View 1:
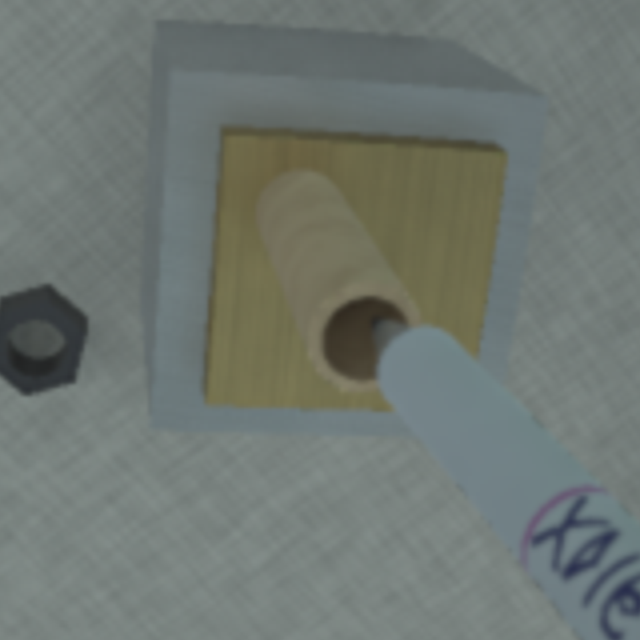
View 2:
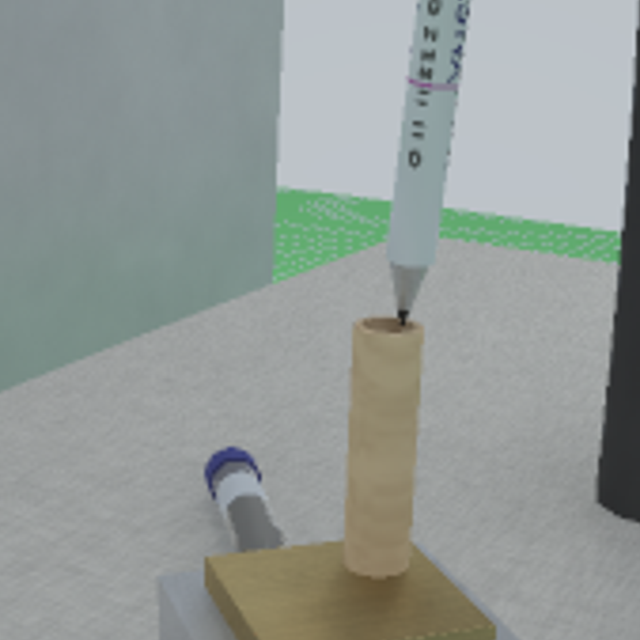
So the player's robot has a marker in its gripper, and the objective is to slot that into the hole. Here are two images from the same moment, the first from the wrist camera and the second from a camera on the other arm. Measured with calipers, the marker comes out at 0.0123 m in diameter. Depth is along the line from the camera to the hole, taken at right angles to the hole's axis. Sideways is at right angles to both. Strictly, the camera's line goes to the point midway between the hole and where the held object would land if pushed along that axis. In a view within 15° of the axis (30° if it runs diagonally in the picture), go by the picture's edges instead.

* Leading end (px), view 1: (374, 320)
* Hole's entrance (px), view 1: (366, 339)
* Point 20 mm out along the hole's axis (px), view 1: (395, 396)
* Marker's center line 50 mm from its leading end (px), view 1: (522, 481)
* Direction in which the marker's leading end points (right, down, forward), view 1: [-0.15, -0.39, 0.91]
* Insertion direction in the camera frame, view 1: [0.00, -0.39, 0.92]
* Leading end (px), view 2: (401, 324)
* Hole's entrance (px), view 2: (388, 325)
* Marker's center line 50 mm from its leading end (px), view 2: (426, 133)
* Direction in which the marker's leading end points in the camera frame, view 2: [-0.12, 0.88, 0.45]
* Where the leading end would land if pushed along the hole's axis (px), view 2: (401, 325)
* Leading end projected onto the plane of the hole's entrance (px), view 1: (374, 319)
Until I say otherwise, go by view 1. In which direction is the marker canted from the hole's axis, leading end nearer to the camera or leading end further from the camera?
Nearer
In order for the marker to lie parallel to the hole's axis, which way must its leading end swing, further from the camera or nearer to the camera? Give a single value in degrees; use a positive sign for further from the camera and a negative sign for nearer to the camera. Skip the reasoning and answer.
+4
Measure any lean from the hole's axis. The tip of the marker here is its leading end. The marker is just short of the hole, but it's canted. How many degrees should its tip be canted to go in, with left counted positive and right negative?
-7°
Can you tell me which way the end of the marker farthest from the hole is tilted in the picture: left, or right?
Right
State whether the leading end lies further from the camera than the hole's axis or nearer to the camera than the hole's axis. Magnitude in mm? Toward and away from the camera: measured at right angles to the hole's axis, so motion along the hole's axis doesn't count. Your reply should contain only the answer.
Nearer, 2.2 mm
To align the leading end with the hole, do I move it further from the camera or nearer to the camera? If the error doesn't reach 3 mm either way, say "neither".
neither
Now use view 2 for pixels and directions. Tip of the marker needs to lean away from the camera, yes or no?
No
